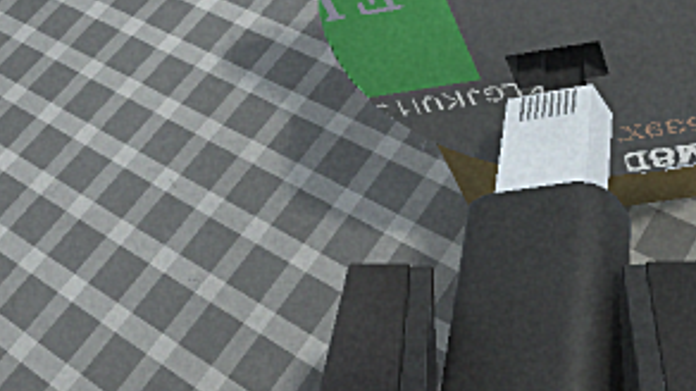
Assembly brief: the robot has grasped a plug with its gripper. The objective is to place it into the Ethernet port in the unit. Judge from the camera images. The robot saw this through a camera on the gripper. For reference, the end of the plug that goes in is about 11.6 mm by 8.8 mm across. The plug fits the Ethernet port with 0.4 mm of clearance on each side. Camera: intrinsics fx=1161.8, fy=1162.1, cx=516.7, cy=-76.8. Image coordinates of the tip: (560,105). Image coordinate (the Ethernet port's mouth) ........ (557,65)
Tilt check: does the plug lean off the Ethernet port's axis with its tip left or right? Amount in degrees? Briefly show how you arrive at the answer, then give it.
Tip at (560,105)
30 mm back along its center line: (537,334)
If it were straight, that would be at (571,332)
The difference has a component of 34.4 px left
At about 9.2 px/mm, that's 34.4 / 9.2 = 3.7 mm
Its back end leans asin(3.7 / 30) = 7° that way, so its tip points right
Answer: Right, 7 degrees
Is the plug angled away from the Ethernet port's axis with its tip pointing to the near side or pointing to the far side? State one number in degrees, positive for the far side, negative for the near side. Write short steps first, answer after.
If it were straight, the plug would be seen about 54° from end-on
It's seen about 56° from end-on
Its back end leans 56 - 54 = 2° to the far side, so its tip points to the near side
Answer: -2
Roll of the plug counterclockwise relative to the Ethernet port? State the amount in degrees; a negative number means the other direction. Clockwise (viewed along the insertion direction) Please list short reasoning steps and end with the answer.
Across its tip, its midline runs from (518,112) to (602,97)
Matched to the Ethernet port, that would run from (515,107) to (605,102)
So it's rolled about 11° counterclockwise
Answer: 11
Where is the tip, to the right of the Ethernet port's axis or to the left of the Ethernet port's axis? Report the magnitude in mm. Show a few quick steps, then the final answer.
Tip at (560,105), Ethernet port at (557,65)
Gap along the axis ≈ 6.1 mm
Pushed straight in, it lands at (558,66)
Its miss has a component of 0.4 px right
Scale that way ≈ 7.69 px/mm
Offset = 0.4 / 7.69 = 0.1 mm
Answer: Right, 0.1 mm
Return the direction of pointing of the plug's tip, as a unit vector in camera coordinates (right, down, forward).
[0.11, -0.73, 0.68]
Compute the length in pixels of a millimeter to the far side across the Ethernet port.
4.7
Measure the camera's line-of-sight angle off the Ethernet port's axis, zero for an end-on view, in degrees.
53 degrees
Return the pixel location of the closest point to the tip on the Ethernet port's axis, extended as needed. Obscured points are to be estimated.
(559,104)
